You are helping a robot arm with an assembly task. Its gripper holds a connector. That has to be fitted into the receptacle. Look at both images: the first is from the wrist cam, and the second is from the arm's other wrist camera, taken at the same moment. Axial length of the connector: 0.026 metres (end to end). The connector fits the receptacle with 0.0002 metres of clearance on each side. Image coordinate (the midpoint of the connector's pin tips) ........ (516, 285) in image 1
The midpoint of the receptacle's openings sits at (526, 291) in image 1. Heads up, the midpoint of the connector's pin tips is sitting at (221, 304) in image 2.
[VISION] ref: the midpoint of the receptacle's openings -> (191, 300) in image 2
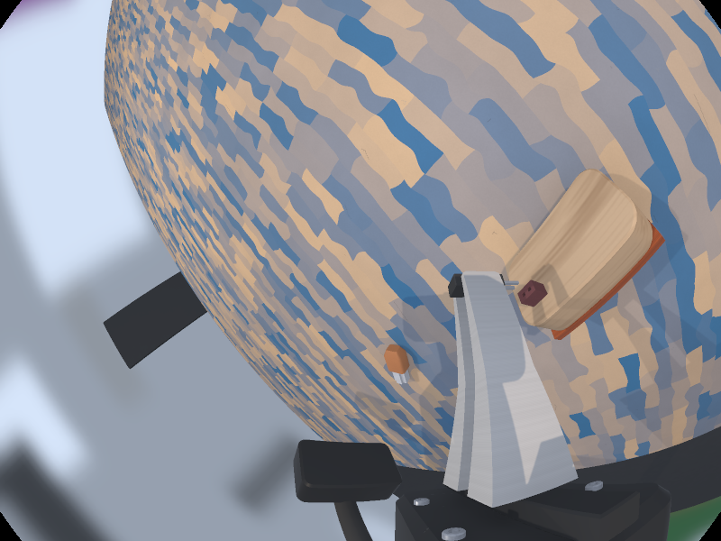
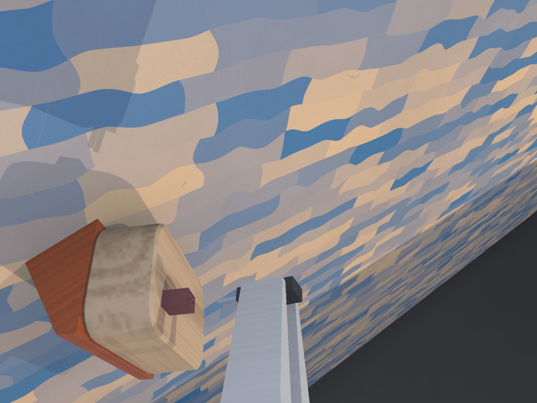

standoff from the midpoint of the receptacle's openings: 8.9 mm
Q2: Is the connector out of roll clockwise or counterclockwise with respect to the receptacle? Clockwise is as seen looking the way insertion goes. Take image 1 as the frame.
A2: clockwise
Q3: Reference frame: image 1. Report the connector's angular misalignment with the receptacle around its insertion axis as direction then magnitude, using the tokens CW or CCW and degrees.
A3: CW 9
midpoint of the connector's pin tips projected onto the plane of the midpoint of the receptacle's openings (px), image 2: (193, 307)
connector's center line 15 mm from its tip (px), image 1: (480, 285)
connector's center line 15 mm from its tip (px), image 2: (264, 295)
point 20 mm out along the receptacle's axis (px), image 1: (489, 280)
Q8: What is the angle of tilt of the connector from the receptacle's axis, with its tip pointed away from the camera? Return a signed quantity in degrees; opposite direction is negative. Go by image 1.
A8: -11
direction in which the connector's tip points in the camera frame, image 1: [1.00, 0.01, -0.02]
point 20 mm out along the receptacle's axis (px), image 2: (254, 294)
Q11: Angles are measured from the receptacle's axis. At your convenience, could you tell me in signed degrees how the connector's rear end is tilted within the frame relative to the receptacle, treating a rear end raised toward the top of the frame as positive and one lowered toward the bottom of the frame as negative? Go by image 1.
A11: -14°
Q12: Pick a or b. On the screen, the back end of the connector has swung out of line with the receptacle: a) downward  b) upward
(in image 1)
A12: a
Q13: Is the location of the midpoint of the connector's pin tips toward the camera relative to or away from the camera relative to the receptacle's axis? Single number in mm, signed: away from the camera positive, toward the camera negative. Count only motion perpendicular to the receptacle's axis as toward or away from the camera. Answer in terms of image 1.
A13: -2.5
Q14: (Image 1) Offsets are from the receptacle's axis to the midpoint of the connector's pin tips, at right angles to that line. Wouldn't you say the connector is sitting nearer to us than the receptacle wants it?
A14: Yes
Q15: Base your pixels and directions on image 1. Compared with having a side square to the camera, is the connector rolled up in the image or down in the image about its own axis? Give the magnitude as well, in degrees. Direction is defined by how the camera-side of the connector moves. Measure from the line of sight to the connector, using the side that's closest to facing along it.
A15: Hard to tell from this view: probably between 41 degrees up and 11 degrees up. A closer look or another angle would help.
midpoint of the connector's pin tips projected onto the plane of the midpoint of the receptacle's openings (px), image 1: (531, 290)
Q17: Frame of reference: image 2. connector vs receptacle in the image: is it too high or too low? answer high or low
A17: low
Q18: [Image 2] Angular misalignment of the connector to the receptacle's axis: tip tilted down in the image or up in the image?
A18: down
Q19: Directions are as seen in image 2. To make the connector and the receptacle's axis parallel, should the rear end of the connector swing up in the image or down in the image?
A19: down
